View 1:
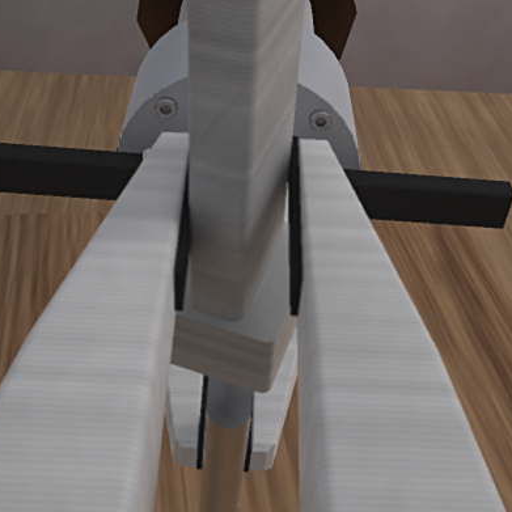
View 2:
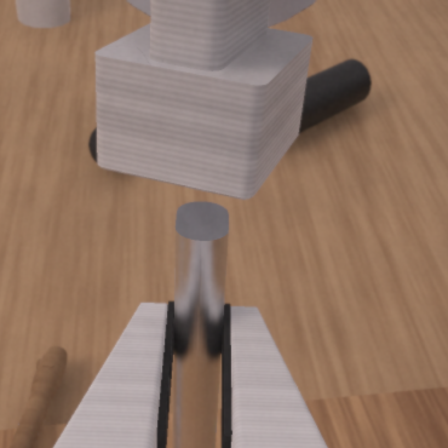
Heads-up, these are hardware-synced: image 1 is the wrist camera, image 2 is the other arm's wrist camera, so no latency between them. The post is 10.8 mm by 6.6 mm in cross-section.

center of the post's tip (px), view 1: [229, 395]
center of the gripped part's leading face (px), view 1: [236, 319]
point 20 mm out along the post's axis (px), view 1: [239, 307]
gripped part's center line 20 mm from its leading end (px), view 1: [241, 217]
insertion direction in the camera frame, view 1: [-0.09, 0.74, 0.66]
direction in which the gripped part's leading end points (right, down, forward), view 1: [-0.06, 0.74, 0.66]
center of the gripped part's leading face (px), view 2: [204, 149]
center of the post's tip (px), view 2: [202, 220]
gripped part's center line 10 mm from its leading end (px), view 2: [211, 54]
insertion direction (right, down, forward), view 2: [-0.05, 0.79, 0.61]
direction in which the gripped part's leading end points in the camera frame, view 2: [-0.09, 0.79, 0.61]
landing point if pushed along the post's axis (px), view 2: [201, 240]
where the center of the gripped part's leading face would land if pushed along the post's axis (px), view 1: [231, 366]

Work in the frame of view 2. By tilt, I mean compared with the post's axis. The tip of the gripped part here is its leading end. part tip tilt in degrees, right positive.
-2

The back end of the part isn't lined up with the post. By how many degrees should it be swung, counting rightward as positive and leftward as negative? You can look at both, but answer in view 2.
-2°

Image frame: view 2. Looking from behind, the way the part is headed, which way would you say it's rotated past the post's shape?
Clockwise.

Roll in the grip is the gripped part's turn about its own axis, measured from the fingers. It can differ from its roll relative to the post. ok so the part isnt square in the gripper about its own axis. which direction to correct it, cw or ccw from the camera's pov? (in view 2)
ccw

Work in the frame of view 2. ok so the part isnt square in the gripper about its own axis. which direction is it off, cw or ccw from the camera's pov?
cw

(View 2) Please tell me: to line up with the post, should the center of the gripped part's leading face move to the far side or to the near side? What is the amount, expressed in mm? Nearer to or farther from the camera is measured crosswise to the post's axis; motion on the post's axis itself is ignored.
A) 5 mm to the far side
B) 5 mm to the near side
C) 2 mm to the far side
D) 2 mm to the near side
A
